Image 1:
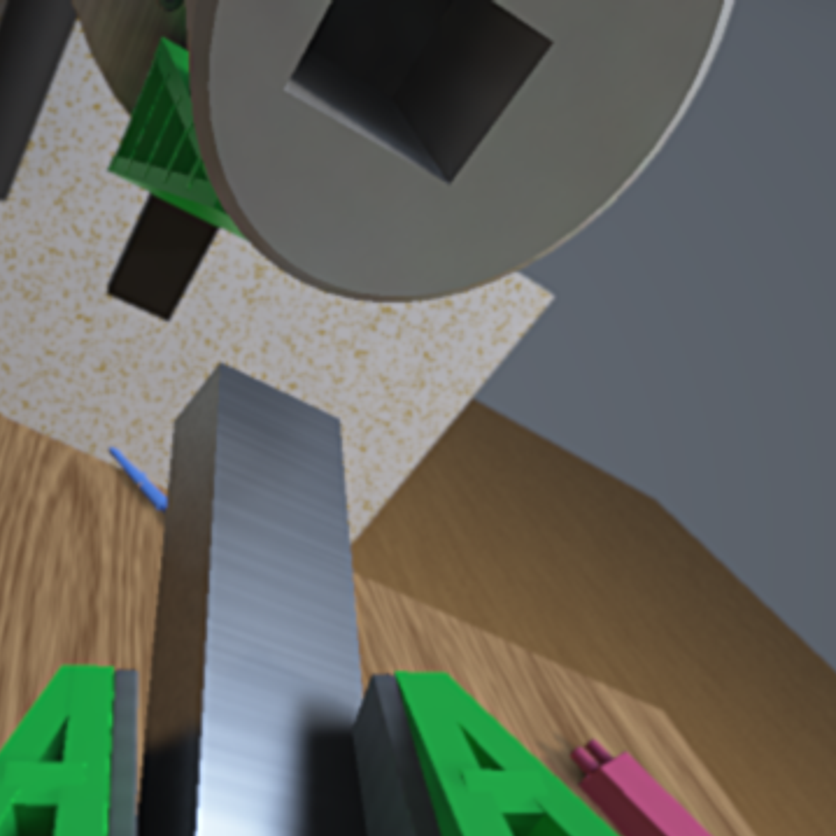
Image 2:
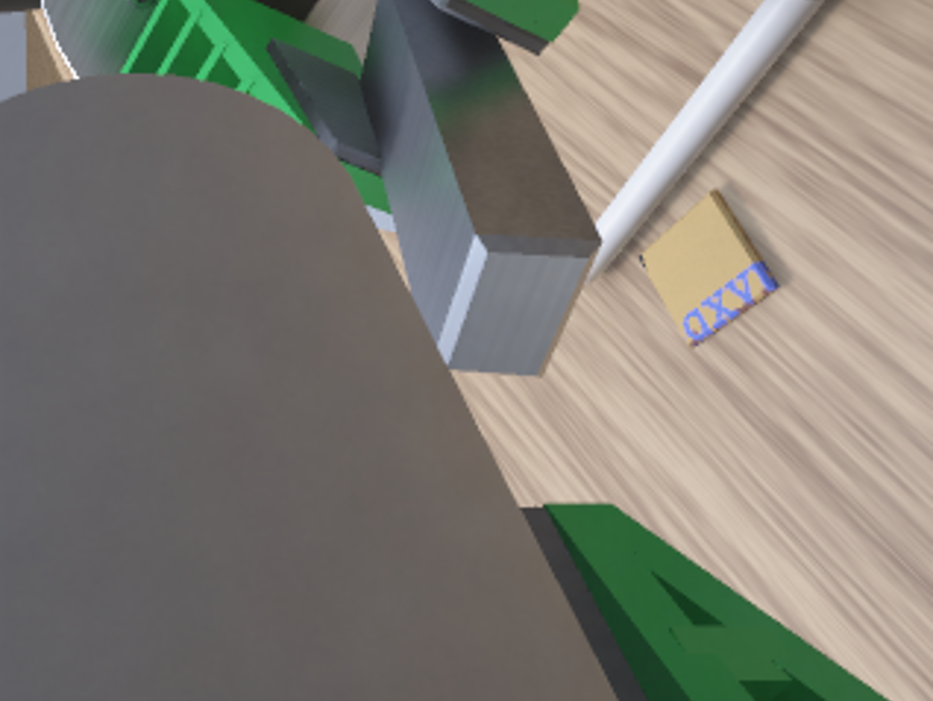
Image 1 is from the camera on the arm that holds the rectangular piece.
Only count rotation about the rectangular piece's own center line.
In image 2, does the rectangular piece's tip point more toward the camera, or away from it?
Toward
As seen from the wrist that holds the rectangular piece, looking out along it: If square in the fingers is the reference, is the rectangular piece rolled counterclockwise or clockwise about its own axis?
Clockwise
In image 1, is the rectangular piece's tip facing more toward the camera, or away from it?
Away
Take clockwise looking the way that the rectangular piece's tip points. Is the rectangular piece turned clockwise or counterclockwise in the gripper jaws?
Clockwise
